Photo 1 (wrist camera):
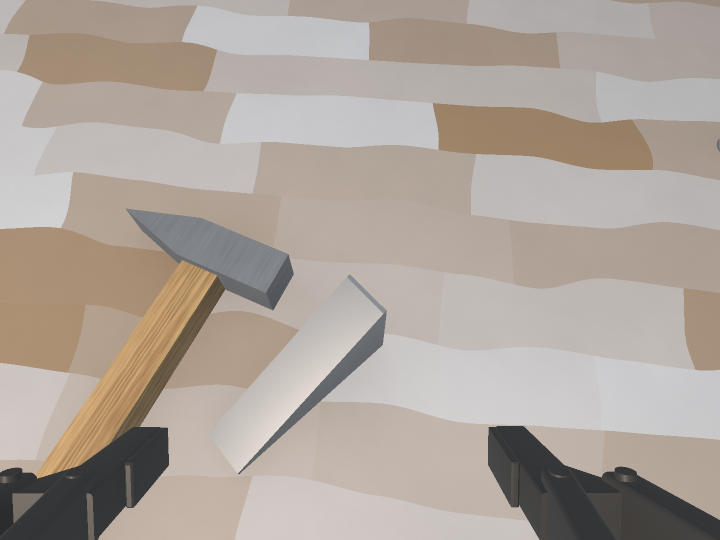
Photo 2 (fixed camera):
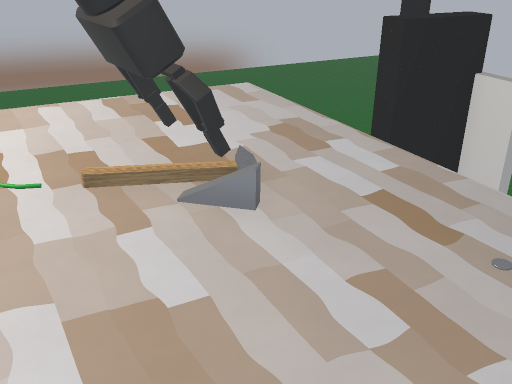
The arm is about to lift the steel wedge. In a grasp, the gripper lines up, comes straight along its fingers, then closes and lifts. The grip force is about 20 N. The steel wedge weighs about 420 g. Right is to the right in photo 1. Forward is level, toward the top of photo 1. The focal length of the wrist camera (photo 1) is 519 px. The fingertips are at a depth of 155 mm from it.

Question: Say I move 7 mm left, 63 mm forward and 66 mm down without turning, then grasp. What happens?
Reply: It swings in the fingers, since they grip too far from its center of mass.
